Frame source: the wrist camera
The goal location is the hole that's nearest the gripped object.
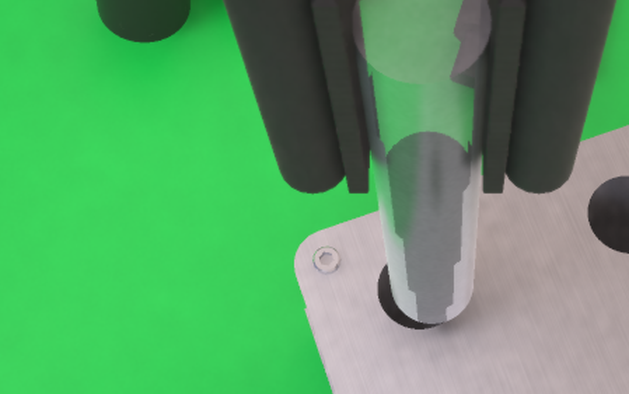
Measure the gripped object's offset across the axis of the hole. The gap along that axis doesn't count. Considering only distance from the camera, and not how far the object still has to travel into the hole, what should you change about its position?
Move it farther from the camera
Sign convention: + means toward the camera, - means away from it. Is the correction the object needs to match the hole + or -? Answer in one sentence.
The correction is -.
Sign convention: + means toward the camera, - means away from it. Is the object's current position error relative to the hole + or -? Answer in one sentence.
The error is +.
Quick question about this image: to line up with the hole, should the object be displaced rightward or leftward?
It should be displaced leftward.
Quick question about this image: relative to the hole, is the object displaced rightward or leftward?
It's displaced rightward.
